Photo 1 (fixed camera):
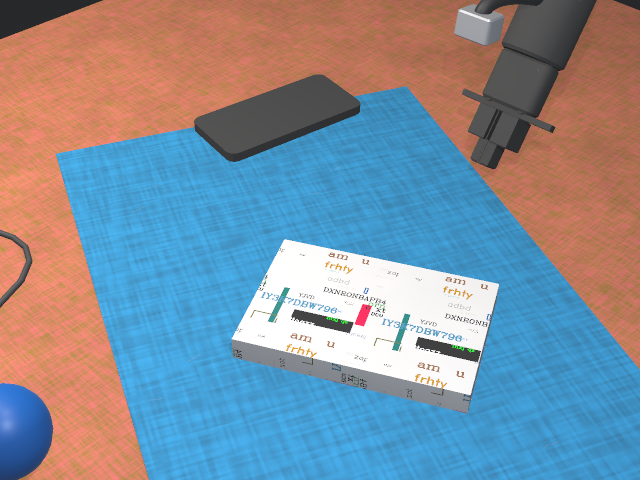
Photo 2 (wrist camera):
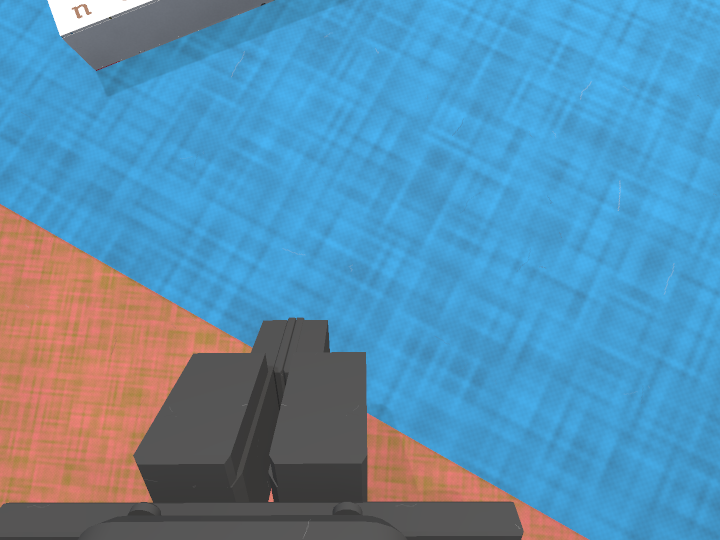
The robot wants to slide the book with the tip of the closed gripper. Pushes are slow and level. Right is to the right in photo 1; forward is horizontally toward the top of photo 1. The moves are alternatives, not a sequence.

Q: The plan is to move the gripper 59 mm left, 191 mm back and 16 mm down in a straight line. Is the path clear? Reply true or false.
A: false

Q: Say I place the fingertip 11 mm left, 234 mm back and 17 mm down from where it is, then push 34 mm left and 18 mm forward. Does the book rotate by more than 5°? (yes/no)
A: no

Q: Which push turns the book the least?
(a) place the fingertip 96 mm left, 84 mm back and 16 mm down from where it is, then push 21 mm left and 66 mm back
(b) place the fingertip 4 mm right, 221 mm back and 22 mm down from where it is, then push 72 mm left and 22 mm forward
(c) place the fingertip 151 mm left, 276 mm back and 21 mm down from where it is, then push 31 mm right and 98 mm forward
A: (b)
